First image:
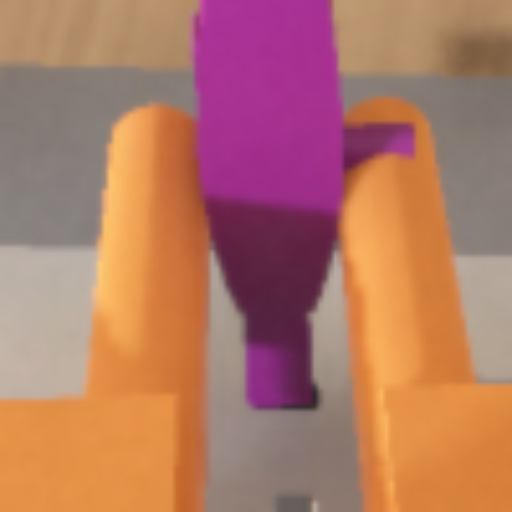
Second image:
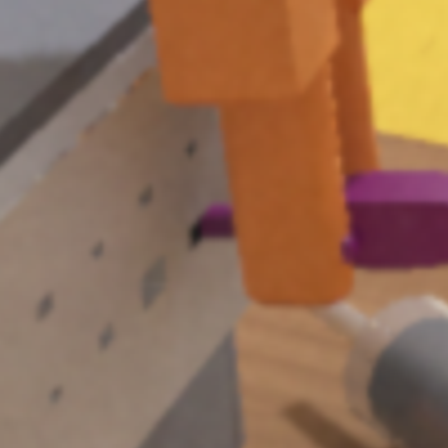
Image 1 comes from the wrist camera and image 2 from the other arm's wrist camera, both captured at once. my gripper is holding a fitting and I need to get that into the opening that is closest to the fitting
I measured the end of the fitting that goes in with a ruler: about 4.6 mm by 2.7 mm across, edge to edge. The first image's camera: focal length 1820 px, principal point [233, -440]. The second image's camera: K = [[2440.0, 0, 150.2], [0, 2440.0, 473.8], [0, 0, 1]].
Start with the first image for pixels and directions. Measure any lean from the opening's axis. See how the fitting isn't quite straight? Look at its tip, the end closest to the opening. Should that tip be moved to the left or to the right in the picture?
Left
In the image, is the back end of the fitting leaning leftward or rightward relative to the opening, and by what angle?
Leftward, 5°
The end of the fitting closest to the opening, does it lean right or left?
It leans right.
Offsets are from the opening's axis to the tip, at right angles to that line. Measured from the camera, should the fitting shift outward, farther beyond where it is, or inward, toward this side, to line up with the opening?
Outward
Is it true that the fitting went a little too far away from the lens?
No
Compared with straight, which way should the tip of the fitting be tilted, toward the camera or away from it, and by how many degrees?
Toward the camera, 5°
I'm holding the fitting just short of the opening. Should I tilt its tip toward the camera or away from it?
Toward the camera.
